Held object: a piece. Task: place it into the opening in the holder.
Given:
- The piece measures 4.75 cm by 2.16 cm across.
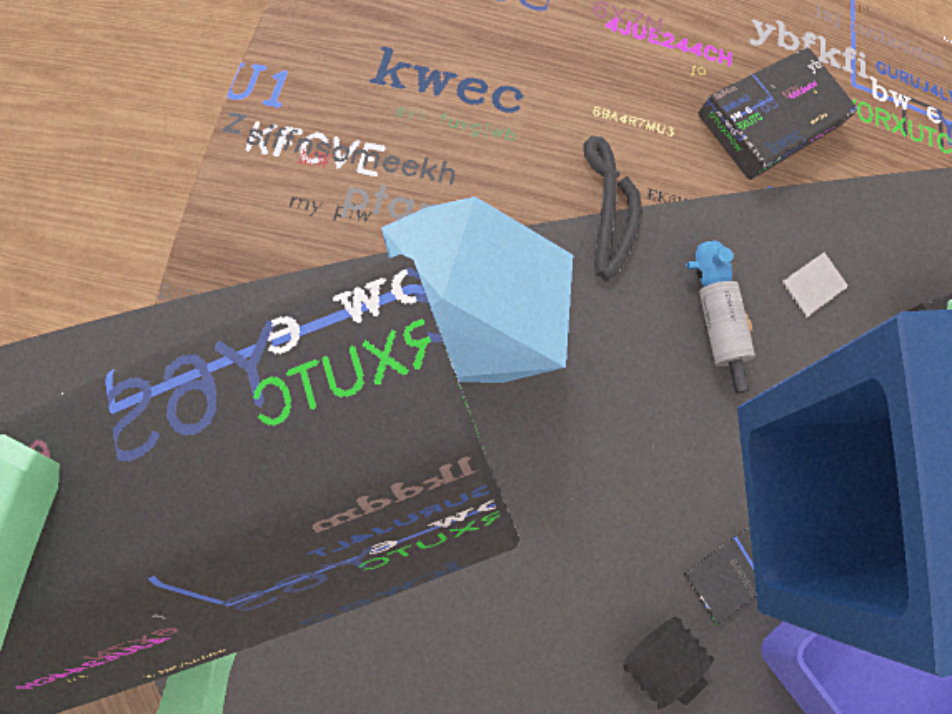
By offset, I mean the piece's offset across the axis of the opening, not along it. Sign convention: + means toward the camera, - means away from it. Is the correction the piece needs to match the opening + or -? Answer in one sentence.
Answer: The correction is +.

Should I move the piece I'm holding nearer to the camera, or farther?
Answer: I should move it nearer.

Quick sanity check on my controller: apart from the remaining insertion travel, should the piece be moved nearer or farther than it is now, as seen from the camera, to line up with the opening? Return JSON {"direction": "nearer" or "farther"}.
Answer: {"direction": "nearer"}

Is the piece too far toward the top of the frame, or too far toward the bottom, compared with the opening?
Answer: Too far toward the top

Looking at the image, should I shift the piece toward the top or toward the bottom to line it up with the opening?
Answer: Shift it toward the bottom of the image.

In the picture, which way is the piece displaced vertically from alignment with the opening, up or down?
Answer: Up

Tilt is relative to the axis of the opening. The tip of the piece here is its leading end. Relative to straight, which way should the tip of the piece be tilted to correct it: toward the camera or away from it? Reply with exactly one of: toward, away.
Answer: toward

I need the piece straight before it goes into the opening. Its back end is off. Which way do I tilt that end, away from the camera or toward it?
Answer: Away from the camera.

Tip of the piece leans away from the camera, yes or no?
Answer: Yes

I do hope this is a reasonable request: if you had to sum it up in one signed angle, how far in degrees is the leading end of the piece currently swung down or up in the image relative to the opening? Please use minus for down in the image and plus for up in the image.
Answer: +17°
